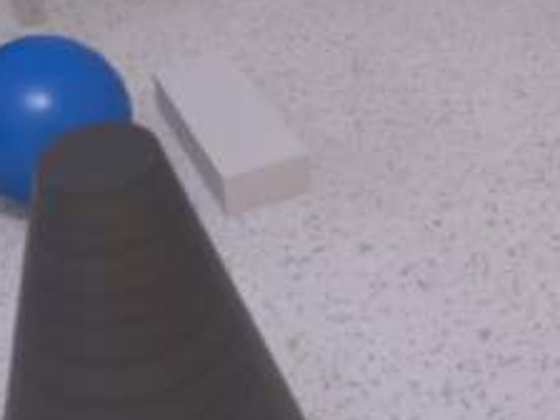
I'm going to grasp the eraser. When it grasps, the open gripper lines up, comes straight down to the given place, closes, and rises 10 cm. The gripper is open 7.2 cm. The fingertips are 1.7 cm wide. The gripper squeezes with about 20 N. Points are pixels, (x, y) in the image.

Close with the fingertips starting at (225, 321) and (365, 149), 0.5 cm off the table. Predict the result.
A finger catches its edge, and pushes it aside.
